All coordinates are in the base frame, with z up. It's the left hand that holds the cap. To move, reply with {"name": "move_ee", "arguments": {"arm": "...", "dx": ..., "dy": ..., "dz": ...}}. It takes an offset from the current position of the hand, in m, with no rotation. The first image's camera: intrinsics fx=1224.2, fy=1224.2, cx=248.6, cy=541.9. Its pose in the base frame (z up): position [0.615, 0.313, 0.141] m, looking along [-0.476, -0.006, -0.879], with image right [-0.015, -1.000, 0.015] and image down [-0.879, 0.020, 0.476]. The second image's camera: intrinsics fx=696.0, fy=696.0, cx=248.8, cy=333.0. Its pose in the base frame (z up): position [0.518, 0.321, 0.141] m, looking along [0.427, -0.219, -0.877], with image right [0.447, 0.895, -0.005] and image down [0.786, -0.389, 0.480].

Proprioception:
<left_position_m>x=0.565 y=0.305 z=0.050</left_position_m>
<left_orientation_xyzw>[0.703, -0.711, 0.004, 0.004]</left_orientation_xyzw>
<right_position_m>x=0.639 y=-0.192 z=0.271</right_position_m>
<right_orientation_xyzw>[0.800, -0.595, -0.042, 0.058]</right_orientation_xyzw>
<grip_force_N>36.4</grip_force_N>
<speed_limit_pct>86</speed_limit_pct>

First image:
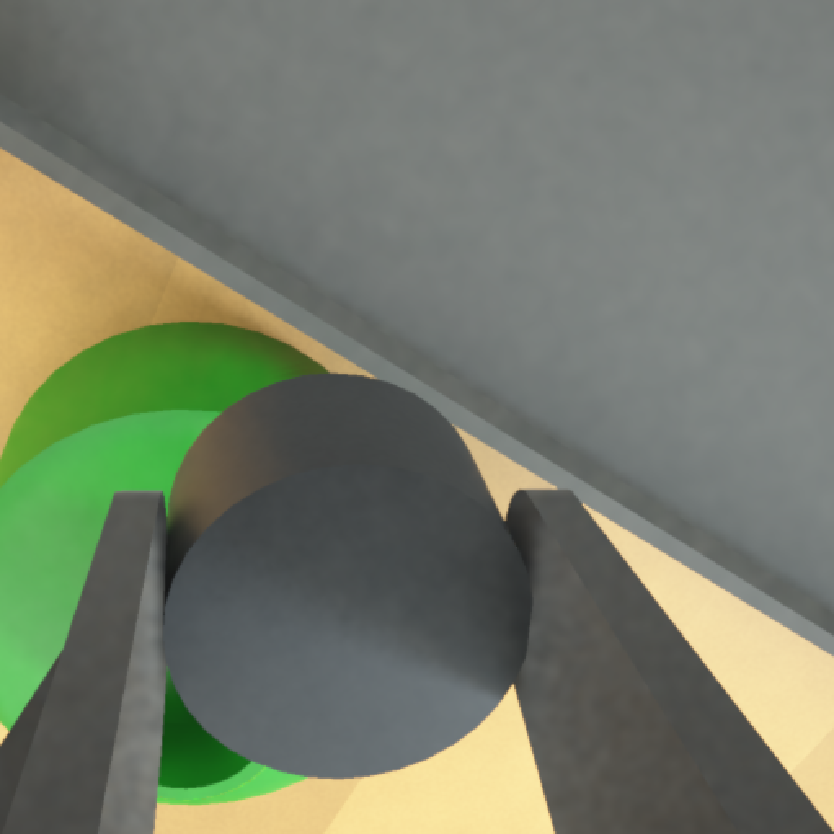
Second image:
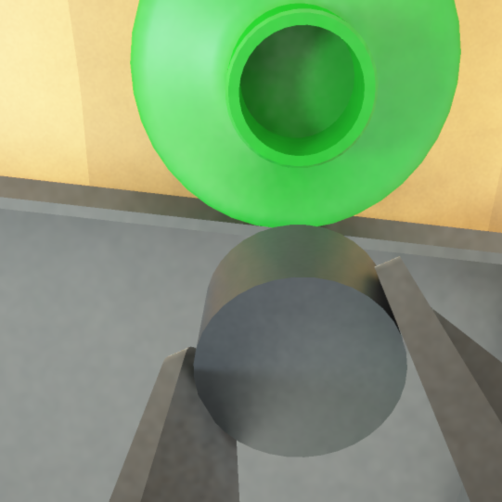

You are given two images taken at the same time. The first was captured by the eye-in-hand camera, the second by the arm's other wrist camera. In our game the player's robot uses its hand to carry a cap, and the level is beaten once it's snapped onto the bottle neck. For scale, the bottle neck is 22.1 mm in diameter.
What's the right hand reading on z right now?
0.271
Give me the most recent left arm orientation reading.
[0.703, -0.711, 0.004, 0.004]
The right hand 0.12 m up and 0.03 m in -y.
{"name": "move_ee", "arguments": {"arm": "right", "dx": 0.000, "dy": -0.030, "dz": 0.120}}
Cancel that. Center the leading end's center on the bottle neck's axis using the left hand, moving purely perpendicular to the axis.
{"name": "move_ee", "arguments": {"arm": "left", "dx": -0.028, "dy": 0.014, "dz": 0.000}}
